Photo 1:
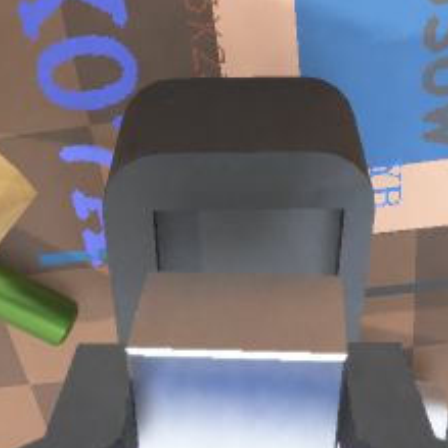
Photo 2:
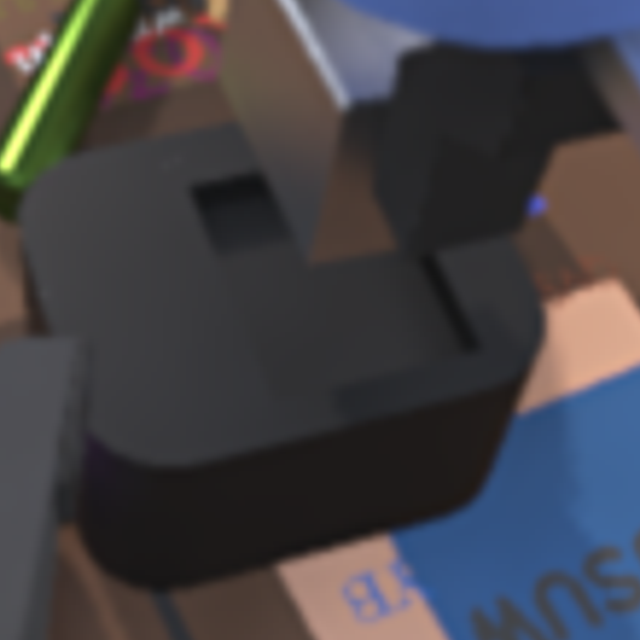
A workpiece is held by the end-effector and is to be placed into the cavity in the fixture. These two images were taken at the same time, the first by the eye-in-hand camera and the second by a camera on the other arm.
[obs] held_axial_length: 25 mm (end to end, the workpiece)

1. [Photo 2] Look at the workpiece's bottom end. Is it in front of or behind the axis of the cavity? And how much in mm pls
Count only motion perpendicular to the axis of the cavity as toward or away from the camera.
1 mm behind
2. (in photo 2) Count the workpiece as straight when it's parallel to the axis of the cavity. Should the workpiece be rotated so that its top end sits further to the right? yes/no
no
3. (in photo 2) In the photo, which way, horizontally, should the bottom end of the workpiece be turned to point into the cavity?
Right
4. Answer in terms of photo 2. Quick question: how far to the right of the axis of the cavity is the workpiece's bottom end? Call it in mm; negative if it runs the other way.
0
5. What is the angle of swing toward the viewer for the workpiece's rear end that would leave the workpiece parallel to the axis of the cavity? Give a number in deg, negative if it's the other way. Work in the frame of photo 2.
5
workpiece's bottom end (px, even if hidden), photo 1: (243, 334)
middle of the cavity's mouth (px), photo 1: (247, 274)
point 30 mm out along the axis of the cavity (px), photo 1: (249, 371)
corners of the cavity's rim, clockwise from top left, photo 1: (152, 210), (345, 208), (332, 331), (162, 332)
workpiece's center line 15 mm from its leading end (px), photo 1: (238, 384)
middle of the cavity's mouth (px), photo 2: (331, 265)
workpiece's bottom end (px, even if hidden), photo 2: (356, 151)
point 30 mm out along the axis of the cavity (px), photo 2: (361, 107)
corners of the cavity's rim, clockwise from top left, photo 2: (186, 185), (380, 145), (483, 349), (274, 402)
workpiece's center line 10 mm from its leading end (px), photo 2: (371, 90)
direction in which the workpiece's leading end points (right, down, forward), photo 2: [-0.12, 0.65, 0.75]
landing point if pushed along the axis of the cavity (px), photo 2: (335, 258)
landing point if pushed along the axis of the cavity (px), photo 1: (242, 270)
